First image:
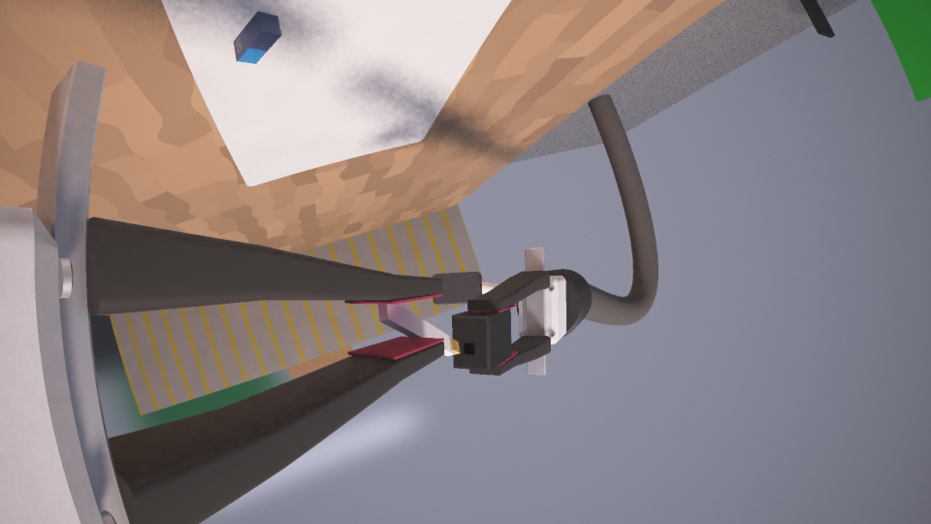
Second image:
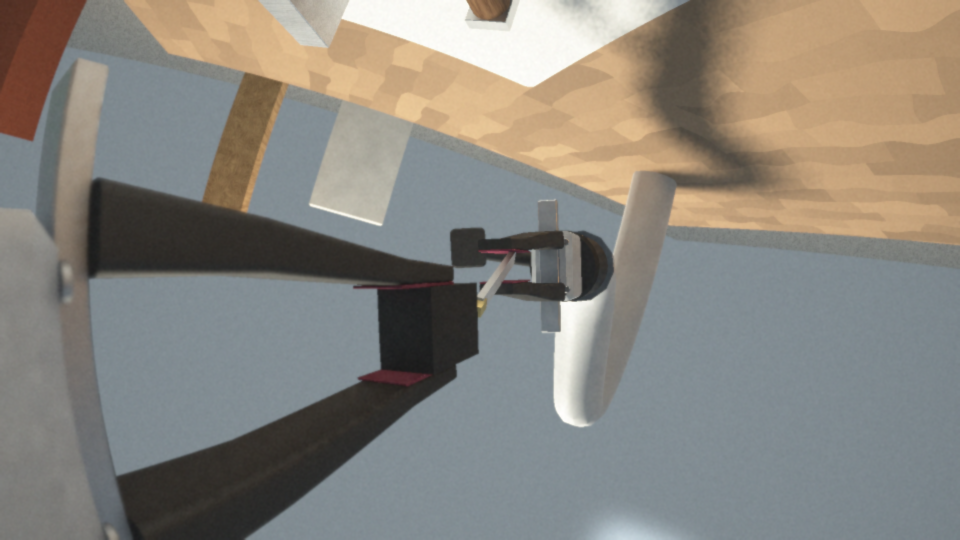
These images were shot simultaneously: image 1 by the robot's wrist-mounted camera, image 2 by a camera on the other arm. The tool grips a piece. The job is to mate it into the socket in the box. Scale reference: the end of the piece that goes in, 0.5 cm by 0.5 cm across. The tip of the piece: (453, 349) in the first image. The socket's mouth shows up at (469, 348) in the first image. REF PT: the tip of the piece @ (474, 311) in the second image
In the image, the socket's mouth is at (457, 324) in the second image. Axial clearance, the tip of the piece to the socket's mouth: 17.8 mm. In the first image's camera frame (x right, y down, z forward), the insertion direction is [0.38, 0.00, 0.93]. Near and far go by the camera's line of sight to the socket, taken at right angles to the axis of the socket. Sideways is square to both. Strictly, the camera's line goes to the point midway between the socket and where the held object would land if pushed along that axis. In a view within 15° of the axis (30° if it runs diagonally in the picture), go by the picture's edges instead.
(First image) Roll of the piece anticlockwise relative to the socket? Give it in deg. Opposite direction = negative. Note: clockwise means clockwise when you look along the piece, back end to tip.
17
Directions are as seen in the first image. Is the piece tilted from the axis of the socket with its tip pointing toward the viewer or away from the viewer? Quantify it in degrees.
12 deg away
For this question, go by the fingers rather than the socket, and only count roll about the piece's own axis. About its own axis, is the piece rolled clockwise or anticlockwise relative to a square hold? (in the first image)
Anticlockwise
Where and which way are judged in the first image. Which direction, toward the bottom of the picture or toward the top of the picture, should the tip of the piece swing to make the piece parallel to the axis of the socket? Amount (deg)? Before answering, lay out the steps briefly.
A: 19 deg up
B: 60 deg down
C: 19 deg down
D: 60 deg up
Tip at (453, 349)
50 mm back along its center line: (397, 317)
If it were straight, that would be at (391, 377)
The difference has a component of 51.5 px toward the top of the picture
At about 3.1 px/mm, that's 51.5 / 3.1 = 16.6 mm
Its back end leans asin(16.6 / 50) = 19° that way, so its tip points toward the bottom of the picture
Answer: A
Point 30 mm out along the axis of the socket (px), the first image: (441, 362)
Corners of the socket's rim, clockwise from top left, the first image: (463, 342), (474, 343), (474, 354), (463, 354)
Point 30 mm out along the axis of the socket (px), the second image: (486, 316)
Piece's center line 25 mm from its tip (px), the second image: (492, 285)
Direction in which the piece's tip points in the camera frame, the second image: [-0.31, 0.39, -0.87]
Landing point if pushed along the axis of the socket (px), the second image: (456, 315)
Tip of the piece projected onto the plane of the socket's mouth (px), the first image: (469, 341)
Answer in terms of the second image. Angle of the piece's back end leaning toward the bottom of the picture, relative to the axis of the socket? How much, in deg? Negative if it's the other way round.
-22
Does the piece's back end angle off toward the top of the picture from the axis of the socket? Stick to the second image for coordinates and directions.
Yes
